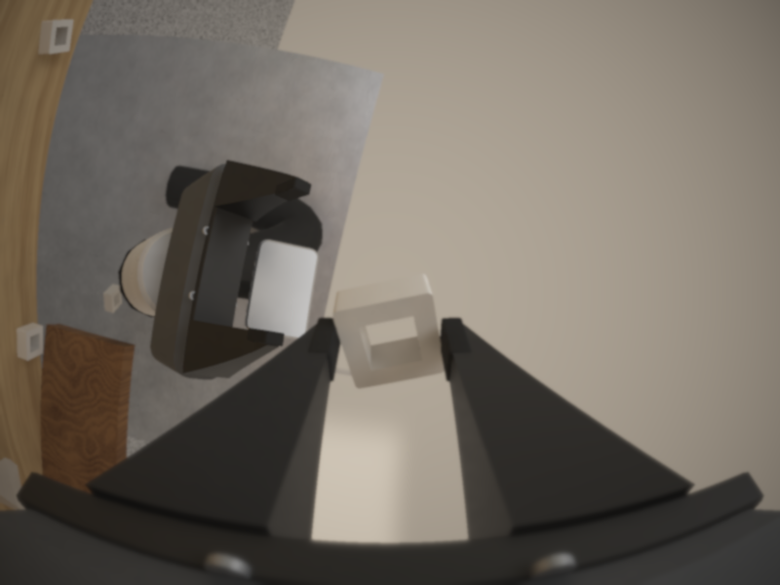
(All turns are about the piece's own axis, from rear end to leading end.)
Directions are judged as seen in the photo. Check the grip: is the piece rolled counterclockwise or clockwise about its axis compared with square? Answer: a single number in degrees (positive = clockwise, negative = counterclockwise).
-12

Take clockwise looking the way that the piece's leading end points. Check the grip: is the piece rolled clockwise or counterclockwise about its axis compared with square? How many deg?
Counterclockwise, 12°
